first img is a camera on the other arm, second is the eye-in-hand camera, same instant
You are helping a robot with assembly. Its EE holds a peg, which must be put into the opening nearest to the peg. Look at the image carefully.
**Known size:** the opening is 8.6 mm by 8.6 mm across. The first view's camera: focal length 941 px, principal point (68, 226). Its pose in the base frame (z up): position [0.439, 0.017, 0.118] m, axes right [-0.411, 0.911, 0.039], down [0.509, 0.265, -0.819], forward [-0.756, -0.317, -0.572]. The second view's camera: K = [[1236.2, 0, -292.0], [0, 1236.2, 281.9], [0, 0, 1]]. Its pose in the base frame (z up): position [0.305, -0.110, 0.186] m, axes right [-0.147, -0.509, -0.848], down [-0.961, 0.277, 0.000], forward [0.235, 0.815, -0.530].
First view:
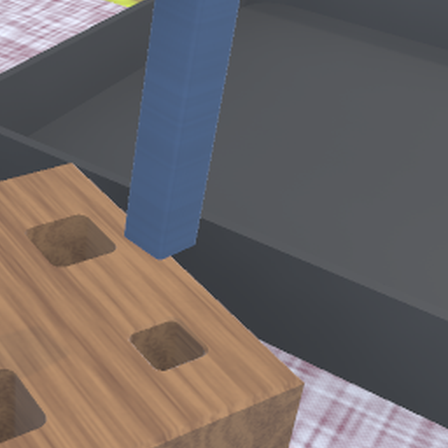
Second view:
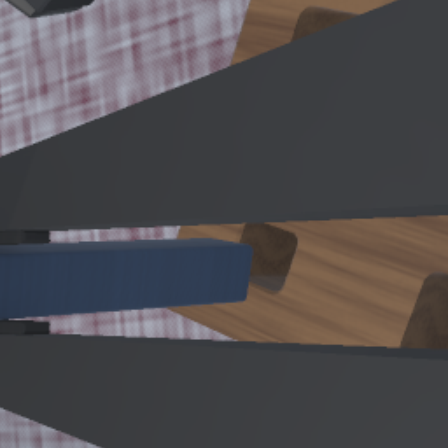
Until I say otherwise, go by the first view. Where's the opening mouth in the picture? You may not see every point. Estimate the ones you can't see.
(167, 342)

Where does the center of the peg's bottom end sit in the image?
(159, 239)

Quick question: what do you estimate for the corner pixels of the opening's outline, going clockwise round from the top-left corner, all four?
(126, 334), (174, 316), (209, 351), (159, 370)

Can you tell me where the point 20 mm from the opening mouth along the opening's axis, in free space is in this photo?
(182, 230)

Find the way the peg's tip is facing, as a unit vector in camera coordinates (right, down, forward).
[-0.07, 0.83, 0.55]

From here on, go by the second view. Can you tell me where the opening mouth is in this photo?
(261, 254)

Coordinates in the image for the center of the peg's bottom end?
(224, 269)

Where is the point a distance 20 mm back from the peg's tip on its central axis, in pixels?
(121, 274)

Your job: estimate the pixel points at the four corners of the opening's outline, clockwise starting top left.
(245, 216), (298, 235), (278, 294), (227, 273)

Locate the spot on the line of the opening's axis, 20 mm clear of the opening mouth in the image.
(170, 253)

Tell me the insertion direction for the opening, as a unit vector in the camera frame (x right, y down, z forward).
[0.85, 0.00, 0.53]

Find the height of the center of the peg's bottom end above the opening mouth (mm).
15.1

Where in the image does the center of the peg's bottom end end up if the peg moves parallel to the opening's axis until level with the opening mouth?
(292, 270)

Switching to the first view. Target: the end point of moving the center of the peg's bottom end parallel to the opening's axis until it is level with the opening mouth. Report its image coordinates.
(150, 321)

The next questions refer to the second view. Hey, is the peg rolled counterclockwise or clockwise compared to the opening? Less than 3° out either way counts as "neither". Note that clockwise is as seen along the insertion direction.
counterclockwise

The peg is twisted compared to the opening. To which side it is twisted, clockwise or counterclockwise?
Counterclockwise

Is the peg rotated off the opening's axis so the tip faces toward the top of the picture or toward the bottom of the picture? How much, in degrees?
2° up

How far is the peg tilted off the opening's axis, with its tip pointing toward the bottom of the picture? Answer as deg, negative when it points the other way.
-2

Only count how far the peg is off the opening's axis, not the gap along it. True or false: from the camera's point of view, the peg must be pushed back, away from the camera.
True

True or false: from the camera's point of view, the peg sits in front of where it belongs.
True

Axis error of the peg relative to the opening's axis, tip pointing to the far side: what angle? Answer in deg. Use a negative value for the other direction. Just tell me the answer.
-1
